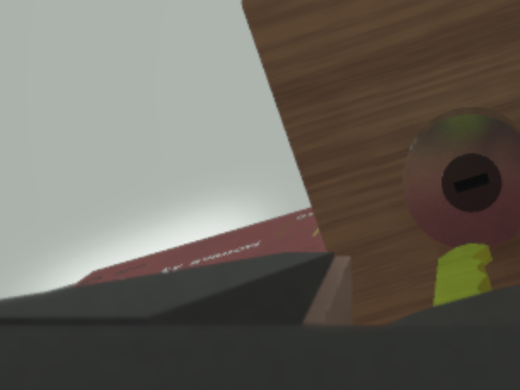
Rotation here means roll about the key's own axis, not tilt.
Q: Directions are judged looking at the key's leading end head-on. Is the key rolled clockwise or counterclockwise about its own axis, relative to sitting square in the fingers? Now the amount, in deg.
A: Clockwise, 16.2°
